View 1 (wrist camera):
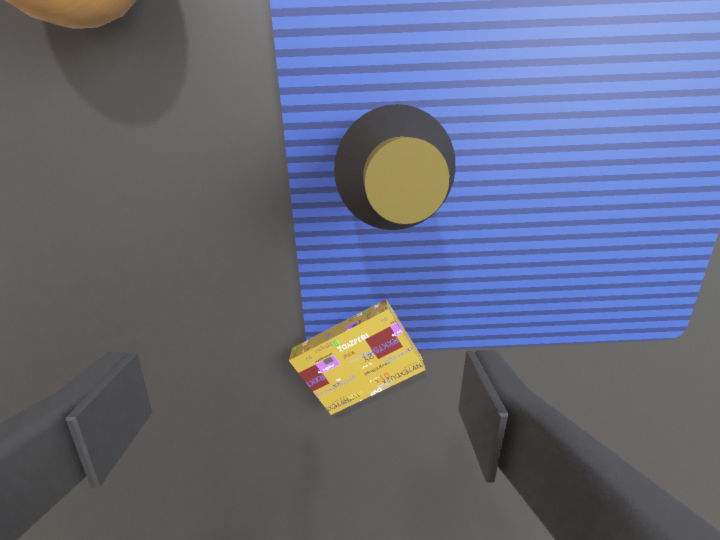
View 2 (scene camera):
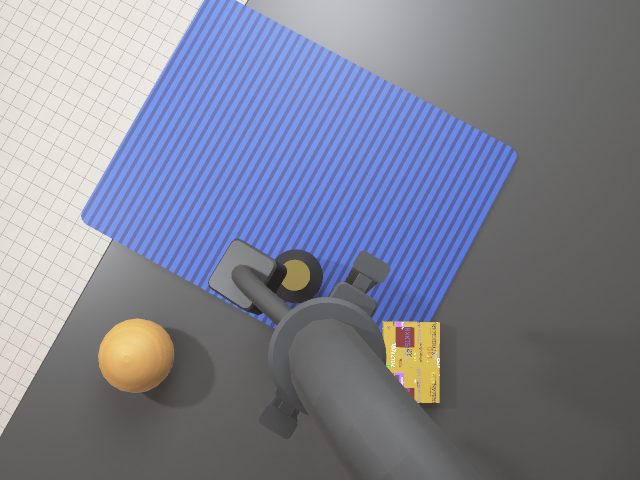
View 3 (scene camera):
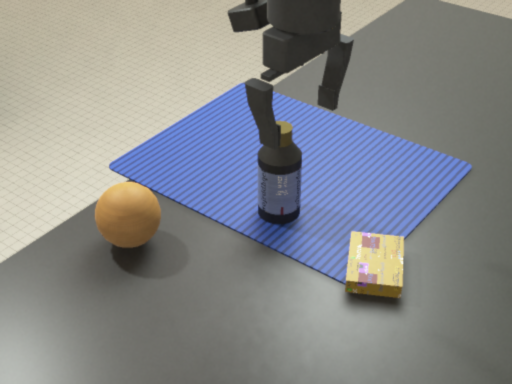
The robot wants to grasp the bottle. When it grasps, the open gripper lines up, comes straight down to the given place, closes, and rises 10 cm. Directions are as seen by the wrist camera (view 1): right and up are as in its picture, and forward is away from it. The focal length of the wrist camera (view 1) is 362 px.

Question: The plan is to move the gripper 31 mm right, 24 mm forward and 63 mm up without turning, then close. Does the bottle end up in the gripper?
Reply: Yes.

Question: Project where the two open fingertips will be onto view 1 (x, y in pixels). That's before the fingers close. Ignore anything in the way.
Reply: [277, 179] and [530, 180]

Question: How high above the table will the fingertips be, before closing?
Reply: 112 mm

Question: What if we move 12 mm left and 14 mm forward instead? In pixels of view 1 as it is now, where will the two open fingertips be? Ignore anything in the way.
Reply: [135, 369] and [413, 367]

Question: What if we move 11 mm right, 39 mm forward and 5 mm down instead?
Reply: [232, 365] and [461, 363]
